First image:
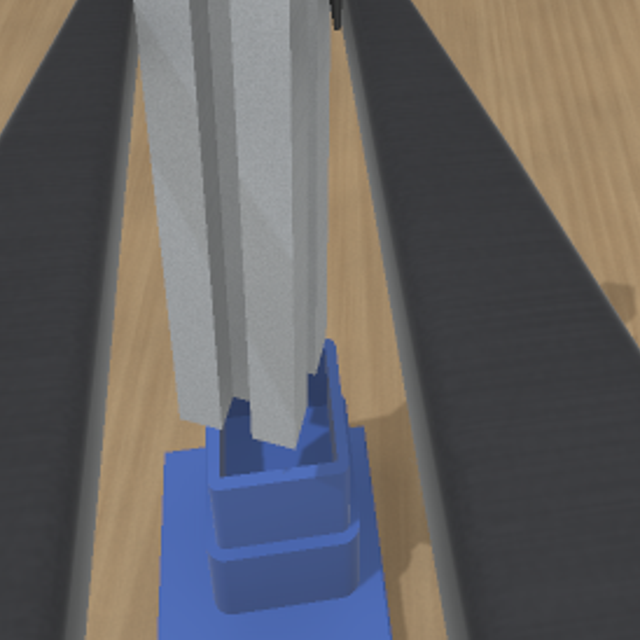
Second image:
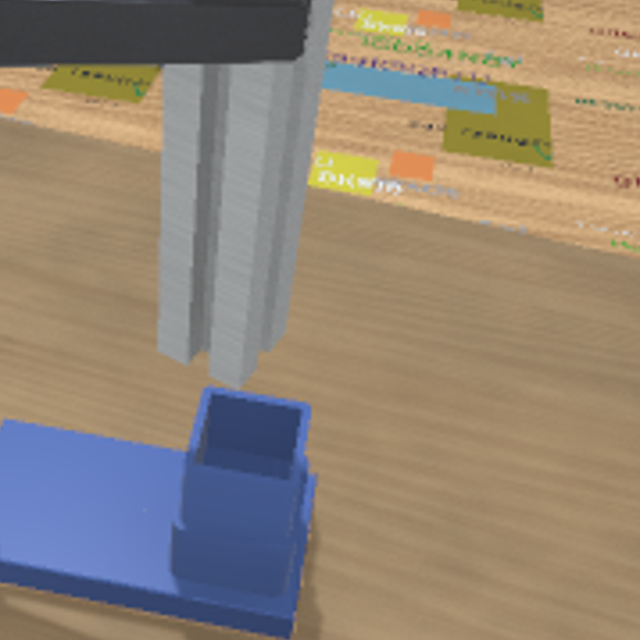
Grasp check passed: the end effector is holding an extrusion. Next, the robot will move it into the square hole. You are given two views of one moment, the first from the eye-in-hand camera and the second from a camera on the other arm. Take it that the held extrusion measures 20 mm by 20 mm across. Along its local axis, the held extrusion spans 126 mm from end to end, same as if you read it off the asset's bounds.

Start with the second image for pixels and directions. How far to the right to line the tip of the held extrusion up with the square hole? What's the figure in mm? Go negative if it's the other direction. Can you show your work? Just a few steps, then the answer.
Leading end at (221, 341), square hole at (249, 435)
Gap along the axis ≈ 26.0 mm
Pushed straight in, it lands at (214, 419)
Its miss has a component of 36.3 px to the left
Scale that way ≈ 4.34 px/mm
Offset = 36.3 / 4.34 = 8.4 mm
Answer: 8.4
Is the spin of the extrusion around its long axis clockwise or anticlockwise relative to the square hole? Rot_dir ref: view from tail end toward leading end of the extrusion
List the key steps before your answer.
Across its leading end, its midline runs from (182, 323) to (262, 360)
Matched to the square hole, that would run from (176, 334) to (268, 349)
So it's rolled about 21° clockwise
Answer: Clockwise
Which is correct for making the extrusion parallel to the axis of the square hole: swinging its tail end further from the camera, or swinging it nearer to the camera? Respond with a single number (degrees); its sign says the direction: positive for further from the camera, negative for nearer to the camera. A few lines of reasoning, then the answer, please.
Leading end at (221, 341)
50 mm back along its center line: (238, 153)
If it were straight, that would be at (240, 149)
The difference has a component of 4.0 px nearer to the camera
At about 3.33 px/mm, that's 4.0 / 3.33 = 1.2 mm
Its tail end leans asin(1.2 / 50) = 1° that way, so its leading end points further from the camera
Answer: 1
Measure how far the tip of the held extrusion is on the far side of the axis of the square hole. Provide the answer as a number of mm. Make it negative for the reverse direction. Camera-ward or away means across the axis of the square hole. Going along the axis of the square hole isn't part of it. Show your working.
The second image: leading end at (221, 341), square hole at (249, 435)
The first image: leading end at (255, 375), square hole at (275, 409)
Let g be the gap along the axis, d the offset away from the second image's camera, and s the offset to the right in the second image
s ≈ -8.4 mm
In the second image it looks 19.2 mm out along the axis: 0.64 g + 0.77 d + 0.02 s = 19.2
In the first image it looks -3.0 mm across the axis (right is positive): -1.0 d - 0.07 s = -3.0
Solving: g = 25.9 mm, d = 3.6 mm
Answer: 3.6
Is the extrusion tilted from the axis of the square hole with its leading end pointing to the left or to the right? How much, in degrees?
0°
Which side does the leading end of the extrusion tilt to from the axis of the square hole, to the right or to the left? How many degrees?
0°
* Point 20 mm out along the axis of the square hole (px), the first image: (271, 346)
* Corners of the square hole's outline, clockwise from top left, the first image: (218, 362), (325, 348), (337, 461), (219, 477)
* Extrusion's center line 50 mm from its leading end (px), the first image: (247, 175)
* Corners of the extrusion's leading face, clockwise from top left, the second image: (206, 296), (285, 332), (238, 390), (157, 351)
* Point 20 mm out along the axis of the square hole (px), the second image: (257, 376)
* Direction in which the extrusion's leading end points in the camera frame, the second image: [-0.01, 0.63, 0.77]
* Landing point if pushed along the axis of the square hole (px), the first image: (263, 458)
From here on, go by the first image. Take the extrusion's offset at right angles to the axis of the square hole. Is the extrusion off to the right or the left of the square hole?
It's off to the left.
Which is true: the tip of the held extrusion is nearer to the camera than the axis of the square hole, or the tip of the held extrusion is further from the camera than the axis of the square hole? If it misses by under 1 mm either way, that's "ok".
Nearer
